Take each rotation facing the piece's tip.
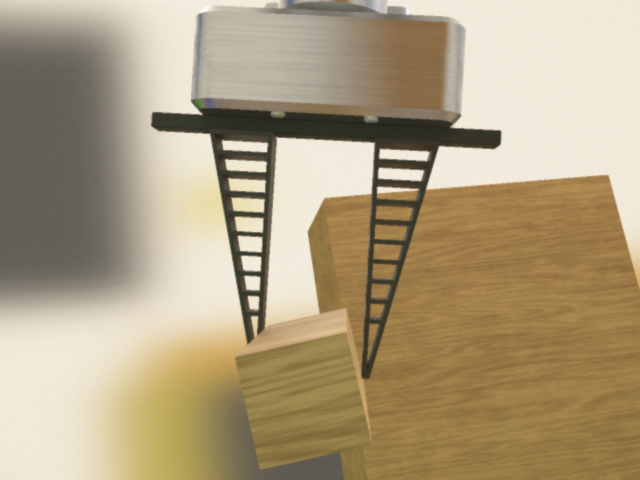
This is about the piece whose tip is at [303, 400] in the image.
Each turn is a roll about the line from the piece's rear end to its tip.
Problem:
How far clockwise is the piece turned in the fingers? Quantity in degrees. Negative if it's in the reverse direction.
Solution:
-16.2
